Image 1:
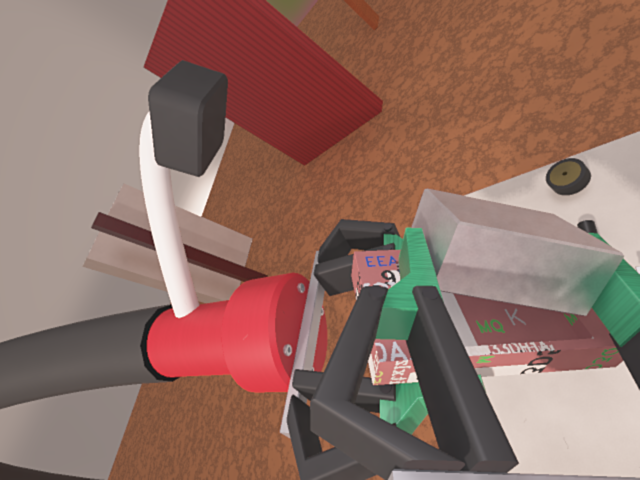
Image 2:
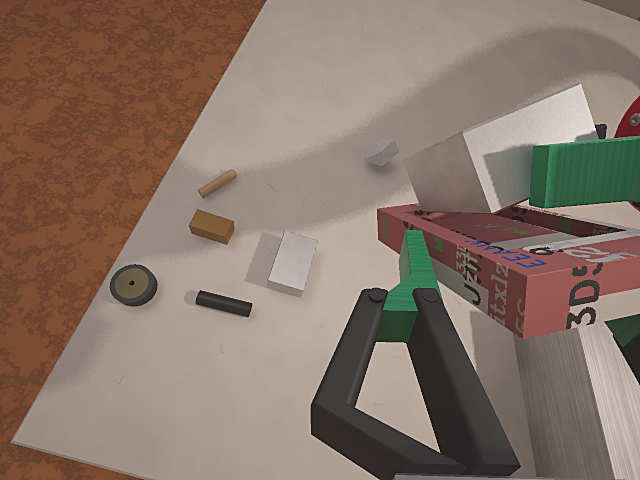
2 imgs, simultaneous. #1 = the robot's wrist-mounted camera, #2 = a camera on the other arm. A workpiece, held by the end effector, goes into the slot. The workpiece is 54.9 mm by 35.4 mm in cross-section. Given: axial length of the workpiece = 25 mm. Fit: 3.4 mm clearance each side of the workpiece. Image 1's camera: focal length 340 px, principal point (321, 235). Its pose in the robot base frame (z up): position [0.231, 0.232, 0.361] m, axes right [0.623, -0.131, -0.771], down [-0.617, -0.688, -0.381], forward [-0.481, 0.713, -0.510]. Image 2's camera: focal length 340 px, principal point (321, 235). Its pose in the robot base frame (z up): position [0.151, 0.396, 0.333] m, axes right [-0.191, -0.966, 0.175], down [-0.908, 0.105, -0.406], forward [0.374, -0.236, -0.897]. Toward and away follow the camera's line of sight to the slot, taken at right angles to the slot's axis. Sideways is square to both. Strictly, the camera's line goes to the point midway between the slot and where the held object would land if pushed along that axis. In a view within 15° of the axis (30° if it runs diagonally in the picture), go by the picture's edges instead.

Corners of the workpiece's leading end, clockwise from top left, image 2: (424, 212), (495, 182), (602, 167), (493, 214)
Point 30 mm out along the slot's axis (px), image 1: (514, 239)
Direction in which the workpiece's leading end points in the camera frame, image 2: [0.39, 0.92, 0.10]
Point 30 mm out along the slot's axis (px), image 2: (497, 135)
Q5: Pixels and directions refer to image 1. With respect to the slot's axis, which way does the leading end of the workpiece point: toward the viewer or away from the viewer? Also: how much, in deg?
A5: Toward, 20 degrees
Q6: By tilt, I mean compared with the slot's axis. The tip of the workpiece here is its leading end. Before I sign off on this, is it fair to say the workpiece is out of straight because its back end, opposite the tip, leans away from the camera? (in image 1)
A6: Yes
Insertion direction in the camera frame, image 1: [-0.02, 0.75, 0.66]
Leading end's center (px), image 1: (486, 276)
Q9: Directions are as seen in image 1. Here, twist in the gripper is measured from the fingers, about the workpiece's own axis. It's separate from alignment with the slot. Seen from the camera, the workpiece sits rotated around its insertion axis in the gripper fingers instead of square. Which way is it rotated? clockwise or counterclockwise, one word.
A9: counterclockwise
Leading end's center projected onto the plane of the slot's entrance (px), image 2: (493, 221)
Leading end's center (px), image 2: (494, 194)
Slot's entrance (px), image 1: (484, 295)
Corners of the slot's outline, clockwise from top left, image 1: (394, 261), (529, 254), (594, 338), (424, 349)
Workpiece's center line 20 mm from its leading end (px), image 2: (475, 142)
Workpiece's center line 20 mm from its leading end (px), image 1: (508, 229)
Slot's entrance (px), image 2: (493, 219)
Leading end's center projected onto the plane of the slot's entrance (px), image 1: (477, 292)
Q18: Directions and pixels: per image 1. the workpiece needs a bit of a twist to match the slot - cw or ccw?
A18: ccw
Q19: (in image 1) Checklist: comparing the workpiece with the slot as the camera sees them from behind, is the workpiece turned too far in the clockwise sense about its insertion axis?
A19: Yes
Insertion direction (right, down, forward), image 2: [0.09, 0.96, 0.26]
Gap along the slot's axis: 10 mm
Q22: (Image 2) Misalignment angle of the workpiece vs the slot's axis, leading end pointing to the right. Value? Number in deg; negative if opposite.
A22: +20
